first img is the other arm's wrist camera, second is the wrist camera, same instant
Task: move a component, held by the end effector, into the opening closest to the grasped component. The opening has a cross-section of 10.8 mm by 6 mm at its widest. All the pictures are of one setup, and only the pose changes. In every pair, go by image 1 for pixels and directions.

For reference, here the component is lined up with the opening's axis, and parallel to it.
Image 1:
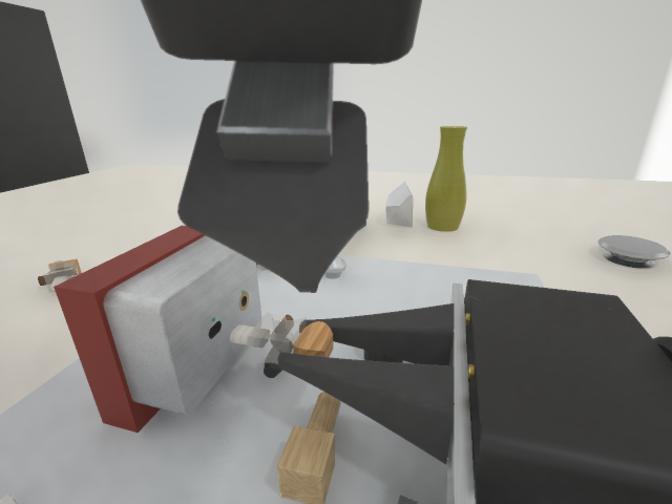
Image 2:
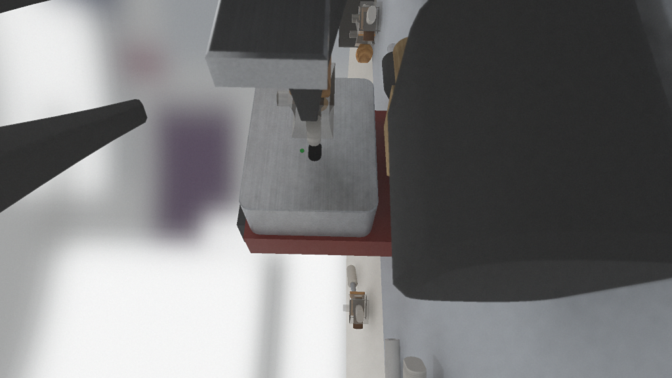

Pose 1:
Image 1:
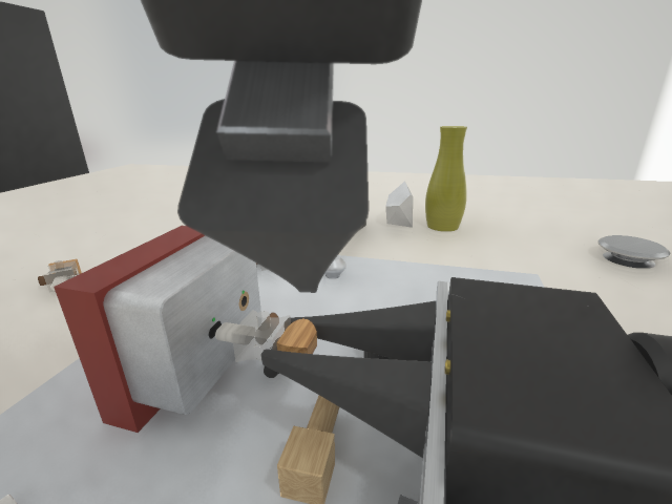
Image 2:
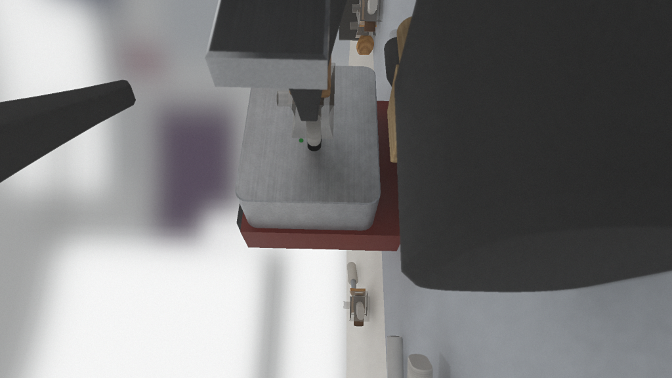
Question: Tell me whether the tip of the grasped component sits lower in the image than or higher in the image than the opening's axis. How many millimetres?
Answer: 0.0 mm

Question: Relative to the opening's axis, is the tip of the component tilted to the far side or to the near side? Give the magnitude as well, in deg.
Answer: 0°

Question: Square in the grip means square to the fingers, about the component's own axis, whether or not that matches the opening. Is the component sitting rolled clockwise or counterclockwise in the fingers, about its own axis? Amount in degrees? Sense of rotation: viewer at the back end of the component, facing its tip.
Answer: 0°

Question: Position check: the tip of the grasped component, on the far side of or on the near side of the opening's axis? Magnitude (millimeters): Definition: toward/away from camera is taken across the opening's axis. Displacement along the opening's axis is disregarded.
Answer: 0.0 mm

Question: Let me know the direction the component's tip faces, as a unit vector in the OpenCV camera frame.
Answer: [-0.96, -0.10, 0.26]

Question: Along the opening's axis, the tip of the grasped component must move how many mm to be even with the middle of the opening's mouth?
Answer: 3.4 mm

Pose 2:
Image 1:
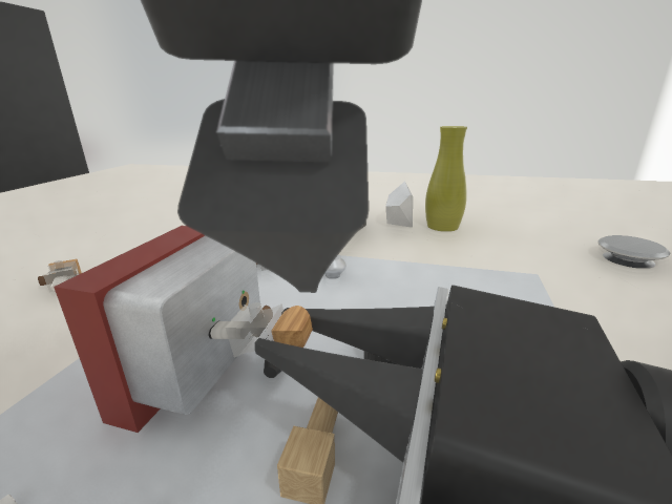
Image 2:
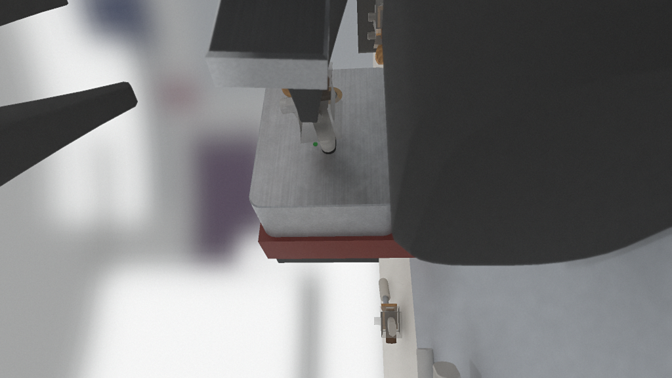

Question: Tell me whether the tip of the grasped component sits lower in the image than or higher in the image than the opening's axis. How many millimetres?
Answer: 0.0 mm

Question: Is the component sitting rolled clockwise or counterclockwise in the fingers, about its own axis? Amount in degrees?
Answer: 1° counterclockwise

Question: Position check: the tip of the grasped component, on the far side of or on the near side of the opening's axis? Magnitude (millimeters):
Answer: 0.0 mm

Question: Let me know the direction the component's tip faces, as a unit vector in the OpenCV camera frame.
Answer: [-0.97, 0.05, 0.26]

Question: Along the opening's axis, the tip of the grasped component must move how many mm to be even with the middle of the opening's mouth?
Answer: 0.7 mm

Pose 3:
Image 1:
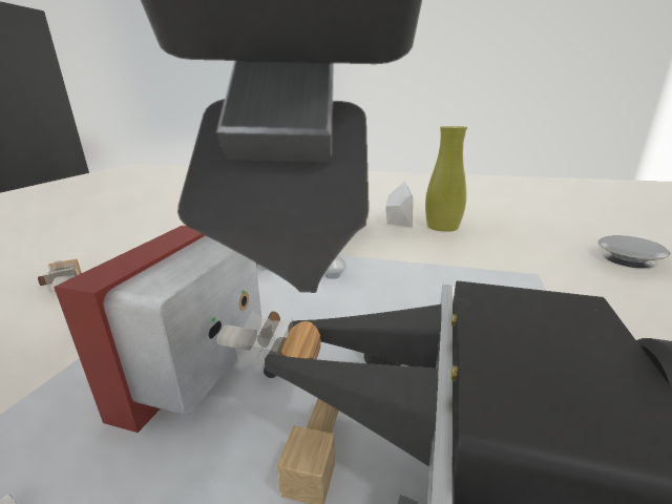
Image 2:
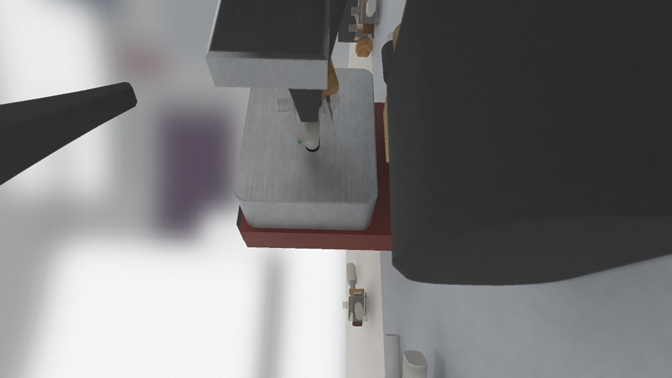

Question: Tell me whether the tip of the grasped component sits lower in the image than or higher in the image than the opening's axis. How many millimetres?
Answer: 1.6 mm lower

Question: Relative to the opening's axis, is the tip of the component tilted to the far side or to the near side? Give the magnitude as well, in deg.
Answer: 4° to the near side

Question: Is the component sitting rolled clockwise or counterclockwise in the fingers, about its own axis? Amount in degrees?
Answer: 13° counterclockwise

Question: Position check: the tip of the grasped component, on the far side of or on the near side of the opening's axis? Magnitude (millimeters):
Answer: 2.7 mm to the near side

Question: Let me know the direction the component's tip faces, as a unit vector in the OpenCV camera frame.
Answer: [-0.97, -0.12, 0.20]

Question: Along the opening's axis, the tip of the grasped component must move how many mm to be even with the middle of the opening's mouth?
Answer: 5.9 mm

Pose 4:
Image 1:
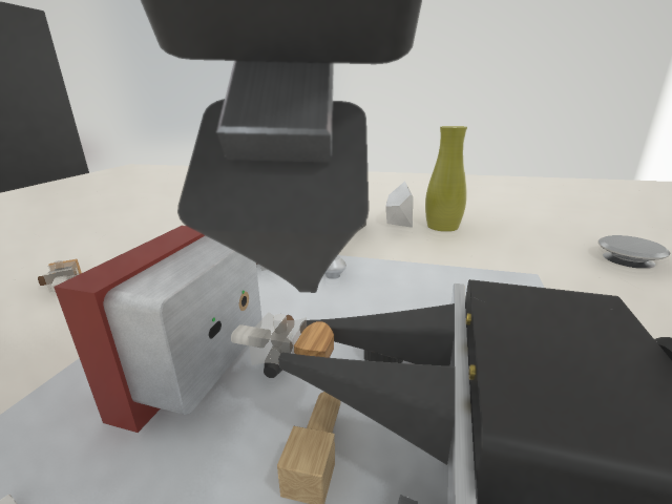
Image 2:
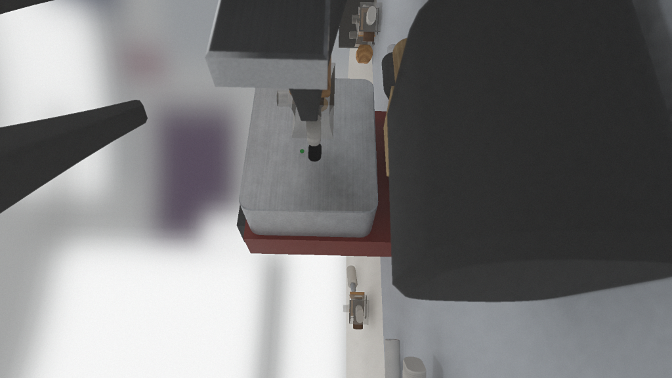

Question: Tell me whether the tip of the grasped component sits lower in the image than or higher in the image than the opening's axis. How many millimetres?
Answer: 0.0 mm

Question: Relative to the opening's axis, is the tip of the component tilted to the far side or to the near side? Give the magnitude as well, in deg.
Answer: 0°

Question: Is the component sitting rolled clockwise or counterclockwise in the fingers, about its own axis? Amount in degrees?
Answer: 0°

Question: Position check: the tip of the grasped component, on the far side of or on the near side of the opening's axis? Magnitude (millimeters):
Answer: 0.0 mm

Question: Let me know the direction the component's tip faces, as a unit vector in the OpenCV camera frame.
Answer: [-0.96, -0.10, 0.27]

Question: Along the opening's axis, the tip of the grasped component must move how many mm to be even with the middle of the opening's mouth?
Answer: 11.6 mm

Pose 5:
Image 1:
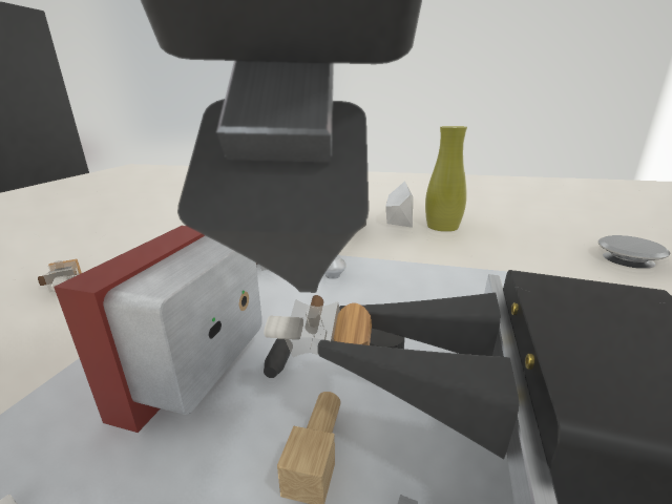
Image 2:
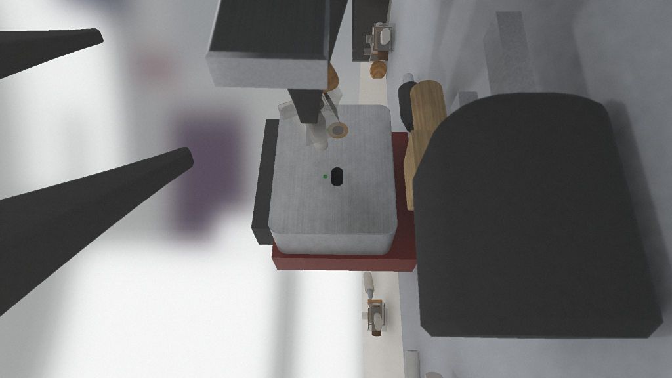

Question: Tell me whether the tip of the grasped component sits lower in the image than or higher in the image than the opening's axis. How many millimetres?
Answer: 5.6 mm higher

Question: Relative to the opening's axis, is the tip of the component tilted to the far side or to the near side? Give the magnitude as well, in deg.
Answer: 2° to the near side

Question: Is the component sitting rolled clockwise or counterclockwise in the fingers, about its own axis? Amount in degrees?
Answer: 24° counterclockwise

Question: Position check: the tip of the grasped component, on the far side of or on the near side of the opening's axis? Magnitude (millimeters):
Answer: 4.6 mm to the near side

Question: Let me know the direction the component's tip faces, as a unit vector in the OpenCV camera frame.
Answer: [-0.98, -0.02, 0.21]

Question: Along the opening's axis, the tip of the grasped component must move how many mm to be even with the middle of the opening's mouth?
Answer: 28.7 mm
